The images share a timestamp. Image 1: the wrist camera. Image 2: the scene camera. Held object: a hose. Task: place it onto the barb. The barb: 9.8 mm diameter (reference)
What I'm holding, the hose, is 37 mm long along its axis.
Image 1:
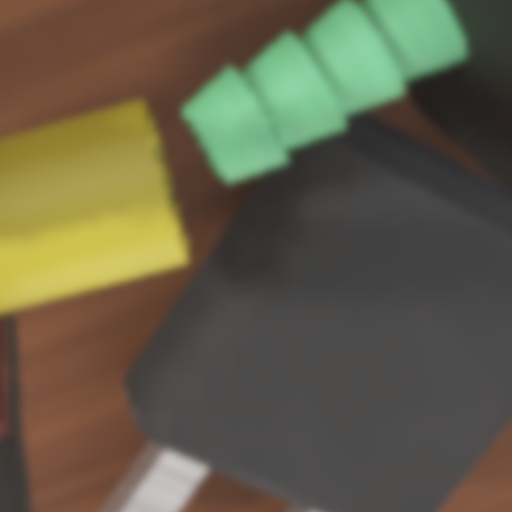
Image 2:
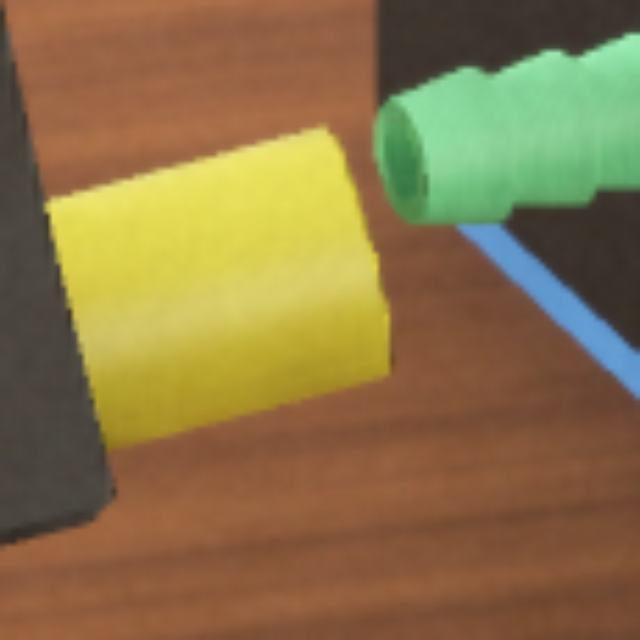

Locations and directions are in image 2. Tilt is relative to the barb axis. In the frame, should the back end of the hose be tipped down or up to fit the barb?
up
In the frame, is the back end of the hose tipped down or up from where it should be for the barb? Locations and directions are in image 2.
down
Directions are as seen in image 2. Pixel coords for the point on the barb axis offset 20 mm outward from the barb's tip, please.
[96, 224]
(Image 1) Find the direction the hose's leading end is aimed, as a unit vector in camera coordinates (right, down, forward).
[0.95, -0.26, -0.19]
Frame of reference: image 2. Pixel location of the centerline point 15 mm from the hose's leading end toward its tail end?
[122, 314]
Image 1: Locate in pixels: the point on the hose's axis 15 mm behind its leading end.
[11, 223]
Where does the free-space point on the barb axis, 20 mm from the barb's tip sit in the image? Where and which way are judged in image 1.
[10, 260]
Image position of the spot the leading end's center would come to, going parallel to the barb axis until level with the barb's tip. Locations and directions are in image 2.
[422, 237]
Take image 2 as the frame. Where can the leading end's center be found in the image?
[359, 250]
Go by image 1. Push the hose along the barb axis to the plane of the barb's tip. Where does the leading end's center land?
[207, 156]
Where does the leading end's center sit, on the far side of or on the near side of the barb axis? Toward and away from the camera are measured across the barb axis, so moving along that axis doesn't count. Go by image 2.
near side
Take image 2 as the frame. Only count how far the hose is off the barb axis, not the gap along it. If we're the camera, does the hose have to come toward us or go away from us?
away from us
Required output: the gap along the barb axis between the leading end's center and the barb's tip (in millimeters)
4.2 mm
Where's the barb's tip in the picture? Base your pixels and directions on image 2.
[401, 161]
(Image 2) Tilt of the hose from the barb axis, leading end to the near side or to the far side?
near side
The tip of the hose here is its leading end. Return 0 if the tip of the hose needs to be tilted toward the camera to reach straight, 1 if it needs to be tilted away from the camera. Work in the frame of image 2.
1
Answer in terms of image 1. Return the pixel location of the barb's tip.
[204, 146]
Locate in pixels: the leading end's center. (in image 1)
[167, 180]
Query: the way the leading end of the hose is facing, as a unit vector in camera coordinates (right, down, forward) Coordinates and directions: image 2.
[0.97, -0.26, -0.04]
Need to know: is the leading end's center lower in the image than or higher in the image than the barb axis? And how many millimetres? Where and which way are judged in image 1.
lower, 0.9 mm
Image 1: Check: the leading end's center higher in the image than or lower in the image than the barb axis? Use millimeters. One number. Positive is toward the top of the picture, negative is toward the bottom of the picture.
-0.9
